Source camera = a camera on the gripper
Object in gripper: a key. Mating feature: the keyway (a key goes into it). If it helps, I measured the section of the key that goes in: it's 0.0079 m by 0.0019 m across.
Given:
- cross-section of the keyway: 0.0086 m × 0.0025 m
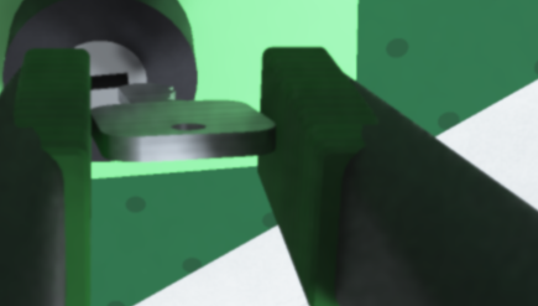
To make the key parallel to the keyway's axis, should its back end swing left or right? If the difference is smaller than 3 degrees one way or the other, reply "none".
left
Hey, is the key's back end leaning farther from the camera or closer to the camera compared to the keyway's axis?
closer
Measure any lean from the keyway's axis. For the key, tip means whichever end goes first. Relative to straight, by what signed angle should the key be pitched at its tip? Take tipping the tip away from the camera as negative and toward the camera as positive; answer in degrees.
+21°
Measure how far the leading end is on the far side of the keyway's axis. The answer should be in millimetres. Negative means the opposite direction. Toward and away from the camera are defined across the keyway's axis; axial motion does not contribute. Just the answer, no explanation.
-0.6
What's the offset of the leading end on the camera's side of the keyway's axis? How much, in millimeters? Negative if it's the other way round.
0.6
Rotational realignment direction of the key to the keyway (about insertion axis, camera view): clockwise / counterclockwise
counterclockwise
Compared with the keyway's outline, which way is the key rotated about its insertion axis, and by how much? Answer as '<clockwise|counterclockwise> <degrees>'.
clockwise 6
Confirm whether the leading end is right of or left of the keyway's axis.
right
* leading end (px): (141, 89)
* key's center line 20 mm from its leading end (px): (166, 115)
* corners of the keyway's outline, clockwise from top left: (70, 77), (127, 72), (129, 86), (72, 91)
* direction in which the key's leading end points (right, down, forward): [-0.11, -0.16, 0.98]
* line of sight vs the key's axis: 13 degrees
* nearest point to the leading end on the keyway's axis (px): (99, 93)
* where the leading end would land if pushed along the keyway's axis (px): (141, 78)
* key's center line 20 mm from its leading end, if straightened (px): (145, 169)
